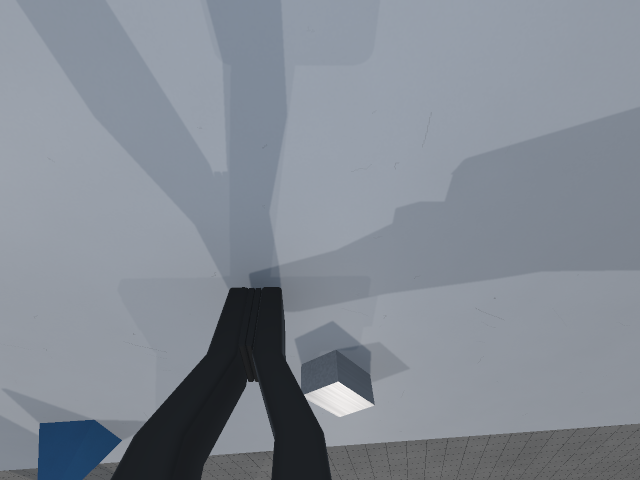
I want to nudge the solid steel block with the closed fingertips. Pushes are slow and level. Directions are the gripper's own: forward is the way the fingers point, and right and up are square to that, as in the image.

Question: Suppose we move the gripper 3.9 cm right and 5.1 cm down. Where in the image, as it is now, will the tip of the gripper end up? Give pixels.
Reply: (350, 371)

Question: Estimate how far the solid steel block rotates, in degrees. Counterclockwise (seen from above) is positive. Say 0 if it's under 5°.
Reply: -43

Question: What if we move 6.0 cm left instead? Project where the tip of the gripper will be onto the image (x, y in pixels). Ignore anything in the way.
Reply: (100, 309)

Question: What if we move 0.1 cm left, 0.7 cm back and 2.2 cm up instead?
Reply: (245, 282)

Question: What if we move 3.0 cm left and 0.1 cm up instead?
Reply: (178, 306)
